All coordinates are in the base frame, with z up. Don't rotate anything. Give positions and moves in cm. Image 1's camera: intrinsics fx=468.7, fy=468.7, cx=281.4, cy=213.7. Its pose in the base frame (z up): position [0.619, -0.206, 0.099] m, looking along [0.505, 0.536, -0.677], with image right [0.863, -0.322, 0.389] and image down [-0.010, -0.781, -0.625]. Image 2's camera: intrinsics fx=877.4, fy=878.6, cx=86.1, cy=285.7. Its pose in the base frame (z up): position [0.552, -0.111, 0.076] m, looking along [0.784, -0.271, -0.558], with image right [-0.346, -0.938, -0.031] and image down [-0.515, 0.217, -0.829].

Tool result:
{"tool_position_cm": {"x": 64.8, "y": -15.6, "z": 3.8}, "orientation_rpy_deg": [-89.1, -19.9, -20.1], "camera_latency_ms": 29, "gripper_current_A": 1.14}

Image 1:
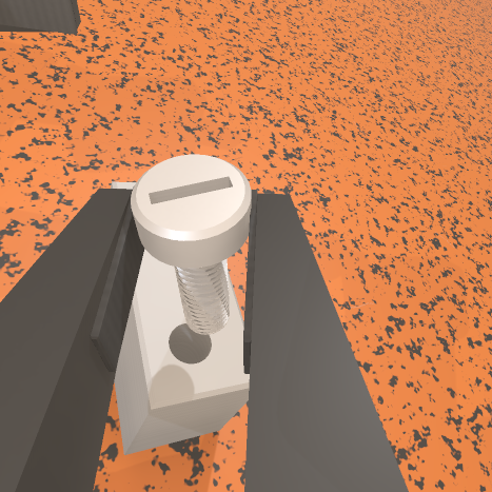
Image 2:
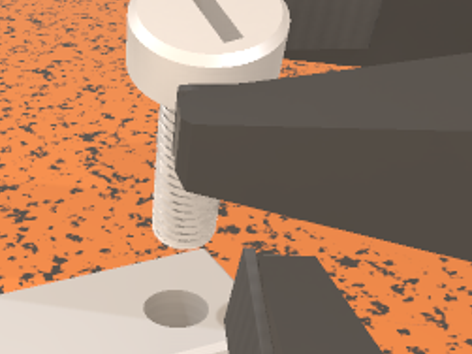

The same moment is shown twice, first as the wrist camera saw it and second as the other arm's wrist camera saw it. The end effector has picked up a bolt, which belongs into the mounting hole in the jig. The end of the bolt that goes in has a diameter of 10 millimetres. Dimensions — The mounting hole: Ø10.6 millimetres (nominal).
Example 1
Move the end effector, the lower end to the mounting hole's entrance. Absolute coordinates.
{"x": 64.8, "y": -15.5, "z": 2.3}
